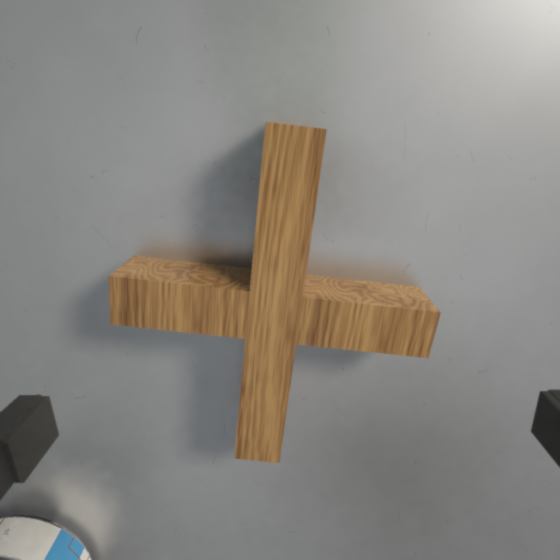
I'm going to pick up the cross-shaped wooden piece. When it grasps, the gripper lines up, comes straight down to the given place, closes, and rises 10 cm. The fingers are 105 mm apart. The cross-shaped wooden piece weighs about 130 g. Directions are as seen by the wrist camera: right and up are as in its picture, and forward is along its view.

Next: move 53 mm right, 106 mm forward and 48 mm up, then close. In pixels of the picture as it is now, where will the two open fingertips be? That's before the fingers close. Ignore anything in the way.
[286, 243] and [510, 239]

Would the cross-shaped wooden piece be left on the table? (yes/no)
yes
